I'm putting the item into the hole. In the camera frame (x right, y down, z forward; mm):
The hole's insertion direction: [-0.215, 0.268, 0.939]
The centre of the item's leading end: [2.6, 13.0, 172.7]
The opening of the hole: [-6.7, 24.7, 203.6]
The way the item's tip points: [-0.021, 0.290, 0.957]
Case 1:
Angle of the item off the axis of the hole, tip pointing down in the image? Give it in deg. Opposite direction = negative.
+1
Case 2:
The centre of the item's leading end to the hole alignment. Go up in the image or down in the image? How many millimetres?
down, 2.8 mm
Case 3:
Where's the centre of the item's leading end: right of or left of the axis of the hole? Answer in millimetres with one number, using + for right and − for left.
+2.0
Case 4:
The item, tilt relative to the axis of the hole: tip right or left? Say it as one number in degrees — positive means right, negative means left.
+11
